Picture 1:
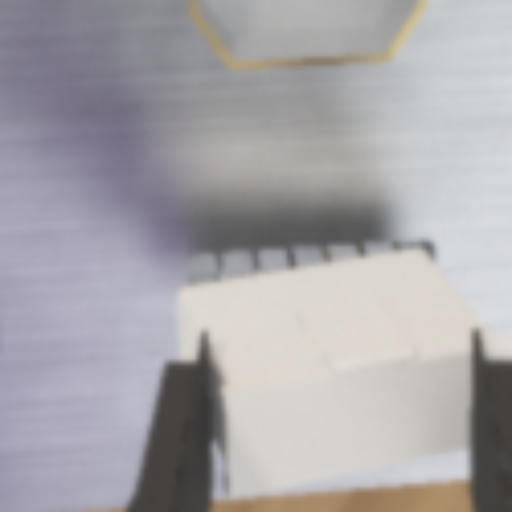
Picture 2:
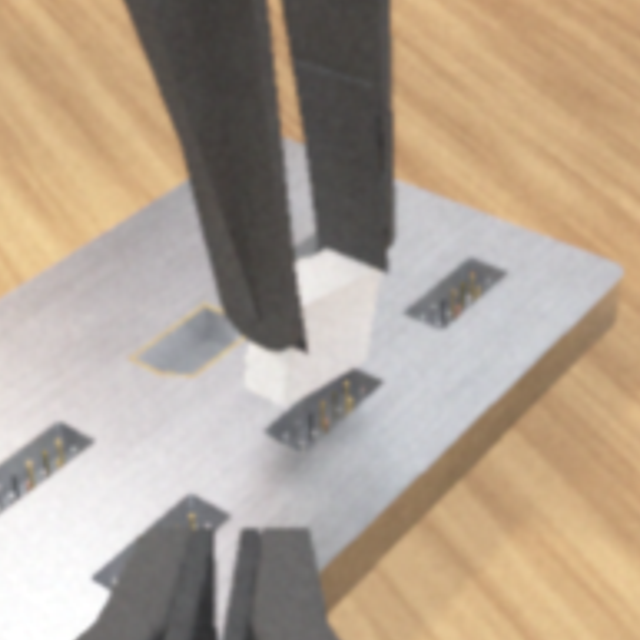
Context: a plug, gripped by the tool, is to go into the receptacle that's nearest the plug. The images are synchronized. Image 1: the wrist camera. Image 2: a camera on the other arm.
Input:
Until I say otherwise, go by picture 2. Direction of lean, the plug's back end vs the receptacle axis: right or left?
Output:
right
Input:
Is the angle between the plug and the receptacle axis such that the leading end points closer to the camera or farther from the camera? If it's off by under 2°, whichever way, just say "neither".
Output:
closer
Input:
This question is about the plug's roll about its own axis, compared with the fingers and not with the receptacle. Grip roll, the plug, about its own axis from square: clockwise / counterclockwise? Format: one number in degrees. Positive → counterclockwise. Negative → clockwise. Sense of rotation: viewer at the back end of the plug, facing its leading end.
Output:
-0.2
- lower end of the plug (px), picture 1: x=304, y=310
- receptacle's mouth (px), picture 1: x=313, y=291
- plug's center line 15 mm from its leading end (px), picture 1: x=350, y=381
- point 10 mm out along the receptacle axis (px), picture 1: x=324, y=335
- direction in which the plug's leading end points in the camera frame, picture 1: [-0.33, -0.34, 0.88]
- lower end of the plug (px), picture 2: x=307, y=372
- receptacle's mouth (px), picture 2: x=324, y=406
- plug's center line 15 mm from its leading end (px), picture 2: x=315, y=307
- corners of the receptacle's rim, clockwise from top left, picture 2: x=260, y=432, x=343, y=361, x=386, y=381, x=303, y=454
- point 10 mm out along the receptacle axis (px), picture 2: x=324, y=368
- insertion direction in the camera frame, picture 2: [0.01, 0.75, 0.66]
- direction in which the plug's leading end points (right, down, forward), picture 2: [-0.12, 0.83, 0.54]
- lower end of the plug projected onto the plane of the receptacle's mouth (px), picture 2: x=307, y=406
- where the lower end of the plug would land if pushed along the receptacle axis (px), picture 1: x=295, y=271
